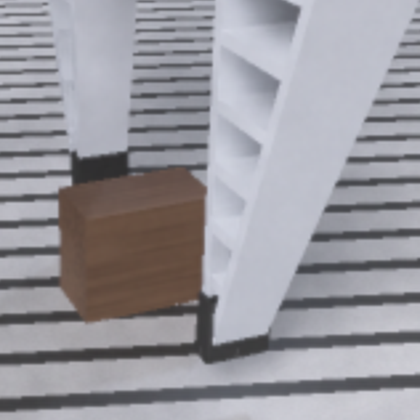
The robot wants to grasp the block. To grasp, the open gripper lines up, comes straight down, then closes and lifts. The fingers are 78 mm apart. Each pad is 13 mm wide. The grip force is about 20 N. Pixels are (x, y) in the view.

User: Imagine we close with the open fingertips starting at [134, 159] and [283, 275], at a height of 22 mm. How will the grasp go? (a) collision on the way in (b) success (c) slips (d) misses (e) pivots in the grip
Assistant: b
